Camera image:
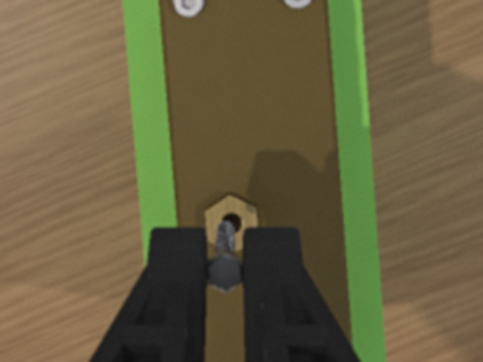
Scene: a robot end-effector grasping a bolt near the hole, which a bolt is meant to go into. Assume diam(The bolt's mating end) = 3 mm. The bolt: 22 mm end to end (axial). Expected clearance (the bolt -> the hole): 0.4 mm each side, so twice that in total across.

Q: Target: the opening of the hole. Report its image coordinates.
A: (231, 224)

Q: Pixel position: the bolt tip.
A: (225, 229)

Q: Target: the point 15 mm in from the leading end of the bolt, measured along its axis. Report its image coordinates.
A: (225, 258)

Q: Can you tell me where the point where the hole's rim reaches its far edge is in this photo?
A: (231, 234)

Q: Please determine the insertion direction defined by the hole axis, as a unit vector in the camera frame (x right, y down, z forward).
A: [0.00, -0.04, 1.00]

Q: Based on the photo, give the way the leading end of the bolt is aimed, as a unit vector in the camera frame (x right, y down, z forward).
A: [0.00, 0.06, 1.00]

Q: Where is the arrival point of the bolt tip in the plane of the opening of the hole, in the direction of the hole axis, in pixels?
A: (225, 208)

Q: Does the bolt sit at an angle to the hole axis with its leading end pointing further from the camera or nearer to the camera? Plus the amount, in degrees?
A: 6° further

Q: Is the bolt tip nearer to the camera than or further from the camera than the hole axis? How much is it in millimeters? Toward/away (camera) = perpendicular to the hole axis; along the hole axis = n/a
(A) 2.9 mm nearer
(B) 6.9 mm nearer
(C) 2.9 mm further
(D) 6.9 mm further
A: A

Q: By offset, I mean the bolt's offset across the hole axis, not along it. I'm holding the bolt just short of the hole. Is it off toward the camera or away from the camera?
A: It's off toward the camera.

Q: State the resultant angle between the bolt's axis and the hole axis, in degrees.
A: 6
